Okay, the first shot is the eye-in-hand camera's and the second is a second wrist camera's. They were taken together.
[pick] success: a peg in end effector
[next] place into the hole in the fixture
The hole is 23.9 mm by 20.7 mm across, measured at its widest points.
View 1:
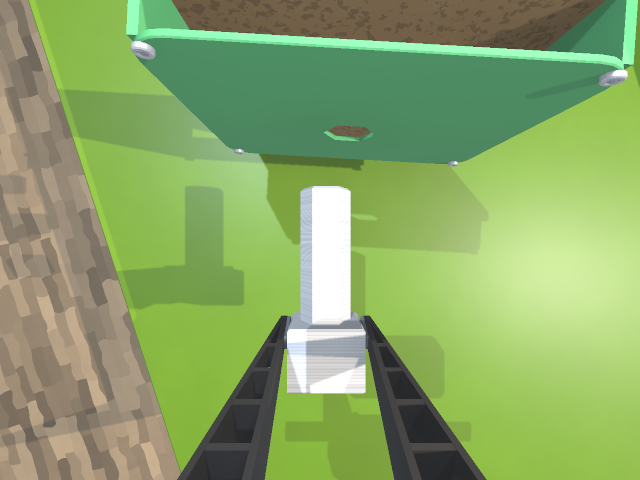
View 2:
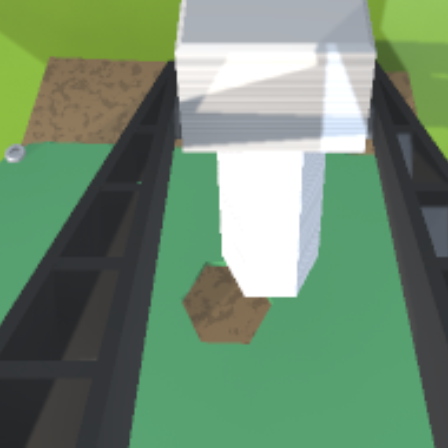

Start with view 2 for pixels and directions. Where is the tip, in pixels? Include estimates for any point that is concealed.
(270, 257)
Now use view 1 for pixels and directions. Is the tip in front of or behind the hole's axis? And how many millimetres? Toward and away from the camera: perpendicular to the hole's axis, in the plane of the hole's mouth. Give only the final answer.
4 mm in front
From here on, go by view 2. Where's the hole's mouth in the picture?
(226, 300)
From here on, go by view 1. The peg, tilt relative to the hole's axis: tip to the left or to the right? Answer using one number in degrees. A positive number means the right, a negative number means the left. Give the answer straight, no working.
-3
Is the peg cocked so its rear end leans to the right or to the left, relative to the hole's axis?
Right
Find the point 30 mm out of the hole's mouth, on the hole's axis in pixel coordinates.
(345, 199)
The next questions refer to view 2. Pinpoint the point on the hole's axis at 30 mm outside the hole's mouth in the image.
(231, 232)
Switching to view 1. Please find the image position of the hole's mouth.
(349, 133)
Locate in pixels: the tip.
(325, 188)
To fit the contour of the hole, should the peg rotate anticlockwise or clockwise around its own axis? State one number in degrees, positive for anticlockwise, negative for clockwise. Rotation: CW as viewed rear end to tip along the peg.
0
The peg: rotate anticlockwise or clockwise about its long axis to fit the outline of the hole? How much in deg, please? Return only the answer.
0 degrees
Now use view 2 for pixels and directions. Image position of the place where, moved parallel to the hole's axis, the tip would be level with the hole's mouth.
(263, 316)
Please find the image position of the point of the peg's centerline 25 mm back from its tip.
(271, 193)
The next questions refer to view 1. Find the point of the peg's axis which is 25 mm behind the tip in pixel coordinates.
(325, 244)
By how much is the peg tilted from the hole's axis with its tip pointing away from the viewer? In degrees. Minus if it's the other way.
0
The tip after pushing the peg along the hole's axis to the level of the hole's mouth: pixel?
(328, 130)
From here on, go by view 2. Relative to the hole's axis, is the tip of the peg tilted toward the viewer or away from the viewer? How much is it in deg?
1 degree away
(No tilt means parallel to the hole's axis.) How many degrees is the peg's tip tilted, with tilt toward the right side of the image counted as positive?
3°
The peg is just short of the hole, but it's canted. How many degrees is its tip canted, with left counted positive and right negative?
-3°
